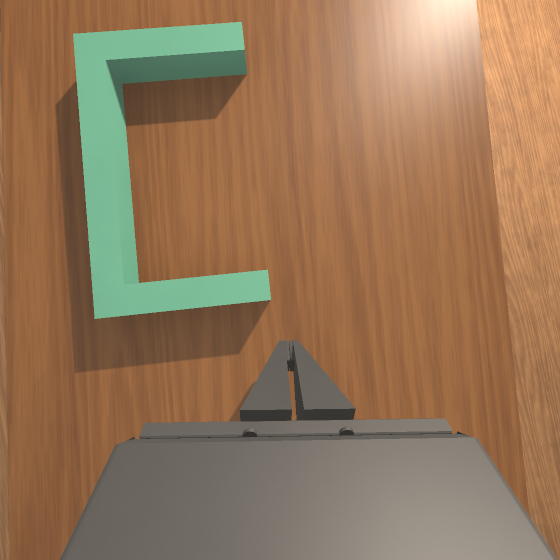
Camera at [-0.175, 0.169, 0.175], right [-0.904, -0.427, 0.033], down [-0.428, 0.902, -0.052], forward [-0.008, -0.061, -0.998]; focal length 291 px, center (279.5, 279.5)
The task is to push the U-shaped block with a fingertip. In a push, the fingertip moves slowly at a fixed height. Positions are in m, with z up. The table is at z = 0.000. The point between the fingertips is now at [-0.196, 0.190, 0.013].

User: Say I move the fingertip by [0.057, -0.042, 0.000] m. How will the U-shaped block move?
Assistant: It slides, and turns counterclockwise by about 5° (seen from above).
